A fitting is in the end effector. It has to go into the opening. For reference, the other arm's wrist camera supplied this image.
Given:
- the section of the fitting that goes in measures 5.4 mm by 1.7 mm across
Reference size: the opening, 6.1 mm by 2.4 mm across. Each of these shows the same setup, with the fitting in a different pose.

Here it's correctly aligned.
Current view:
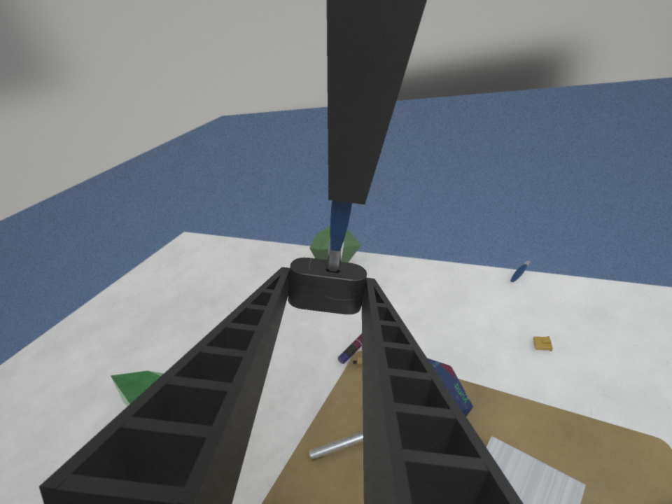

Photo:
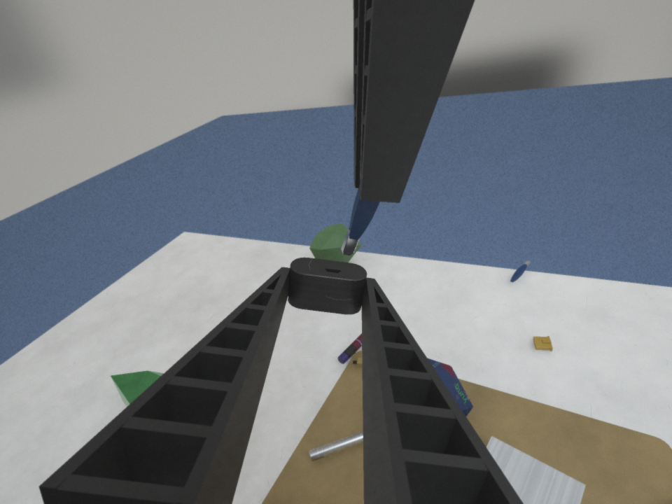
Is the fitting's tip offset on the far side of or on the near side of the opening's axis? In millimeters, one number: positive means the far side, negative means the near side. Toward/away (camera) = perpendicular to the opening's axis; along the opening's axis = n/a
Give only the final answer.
4
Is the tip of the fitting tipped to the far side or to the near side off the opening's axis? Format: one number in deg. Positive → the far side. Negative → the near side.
16
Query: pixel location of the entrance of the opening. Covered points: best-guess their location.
(332, 270)

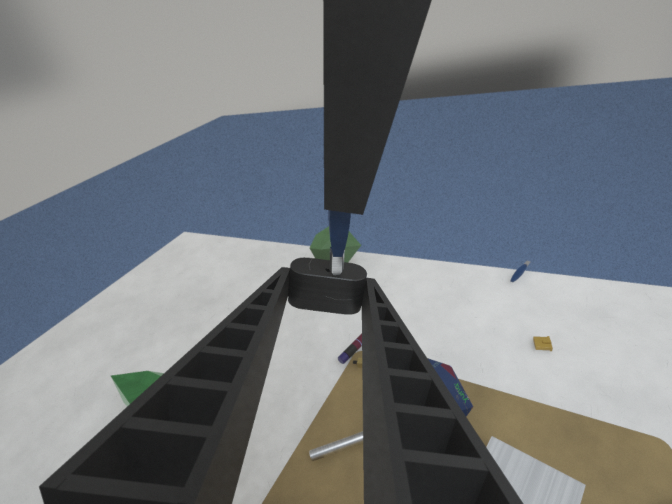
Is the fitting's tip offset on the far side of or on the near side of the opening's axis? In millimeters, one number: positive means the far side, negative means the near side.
-3
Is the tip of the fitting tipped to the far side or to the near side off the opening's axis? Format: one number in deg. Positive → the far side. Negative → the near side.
9
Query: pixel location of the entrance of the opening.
(332, 270)

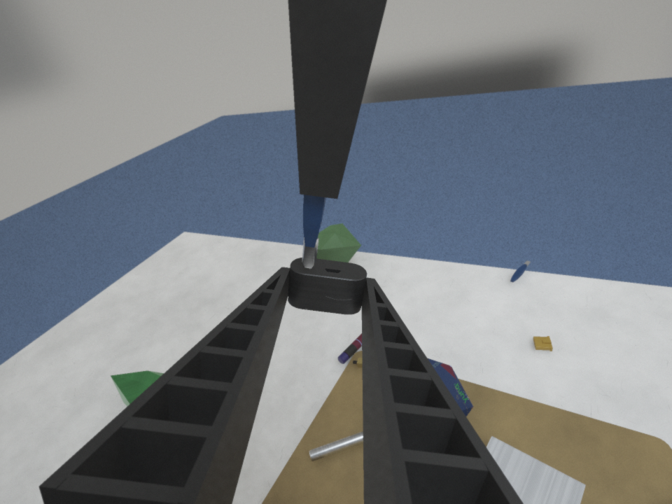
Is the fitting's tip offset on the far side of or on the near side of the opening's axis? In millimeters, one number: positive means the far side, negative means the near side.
-3
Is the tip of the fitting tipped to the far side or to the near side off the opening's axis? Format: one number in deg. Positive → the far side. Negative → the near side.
0
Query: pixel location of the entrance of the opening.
(332, 270)

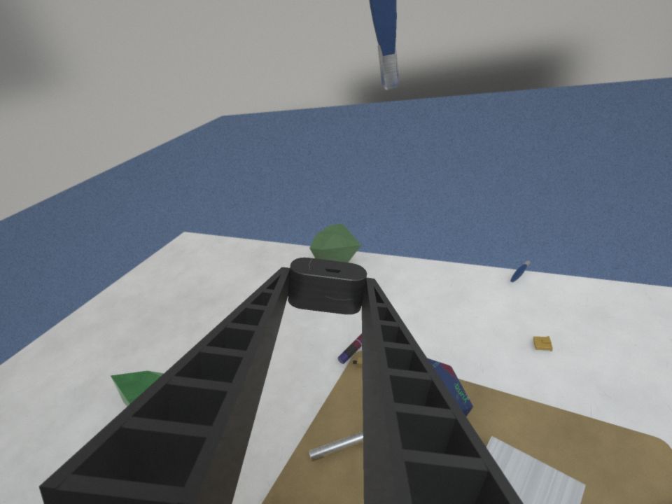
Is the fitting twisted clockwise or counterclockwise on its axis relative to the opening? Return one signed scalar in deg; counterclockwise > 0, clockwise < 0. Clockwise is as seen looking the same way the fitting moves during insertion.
6
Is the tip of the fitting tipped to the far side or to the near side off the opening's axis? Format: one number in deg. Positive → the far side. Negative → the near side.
2
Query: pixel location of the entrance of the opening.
(332, 270)

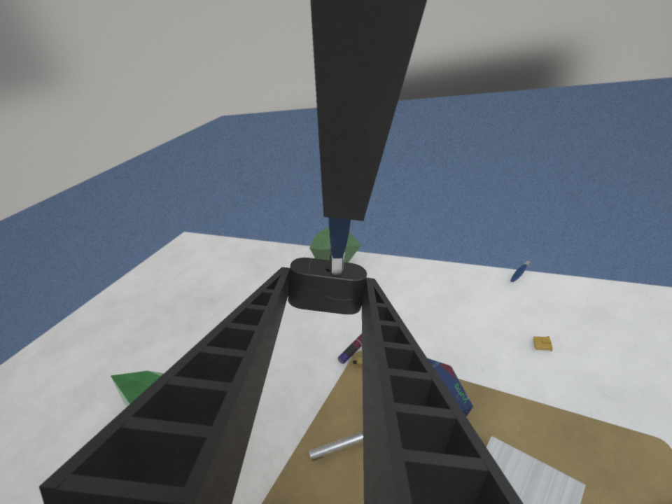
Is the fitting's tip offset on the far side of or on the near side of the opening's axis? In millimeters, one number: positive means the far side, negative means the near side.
-3
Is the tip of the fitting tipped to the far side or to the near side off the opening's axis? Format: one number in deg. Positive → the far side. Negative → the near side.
15
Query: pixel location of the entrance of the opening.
(332, 270)

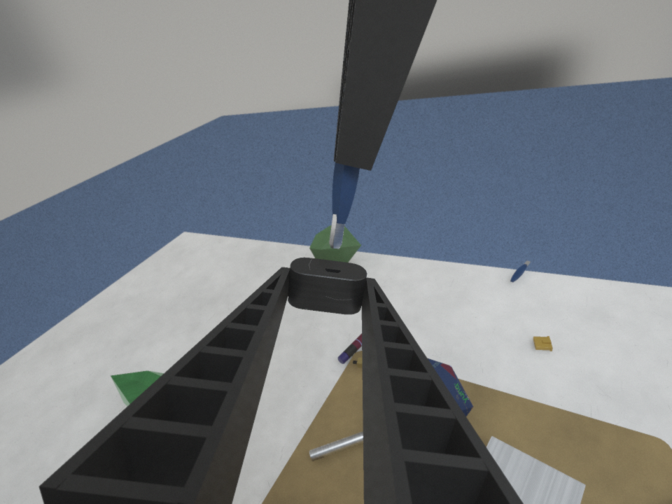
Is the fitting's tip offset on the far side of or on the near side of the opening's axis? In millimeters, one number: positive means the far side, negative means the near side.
-2
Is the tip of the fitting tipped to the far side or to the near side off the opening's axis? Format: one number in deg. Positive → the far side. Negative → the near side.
-19
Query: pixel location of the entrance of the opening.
(332, 270)

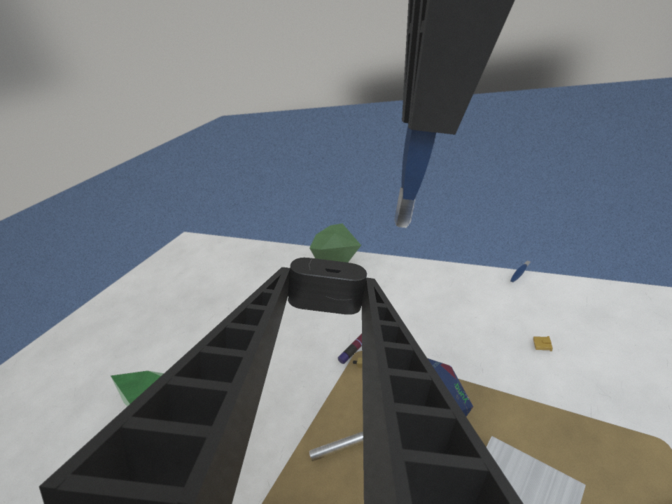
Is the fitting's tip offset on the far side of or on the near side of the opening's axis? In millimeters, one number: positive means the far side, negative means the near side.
-14
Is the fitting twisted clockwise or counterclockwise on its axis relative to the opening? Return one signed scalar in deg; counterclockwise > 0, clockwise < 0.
5
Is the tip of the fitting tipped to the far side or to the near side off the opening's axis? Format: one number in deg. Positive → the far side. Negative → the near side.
-3
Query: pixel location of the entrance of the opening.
(332, 270)
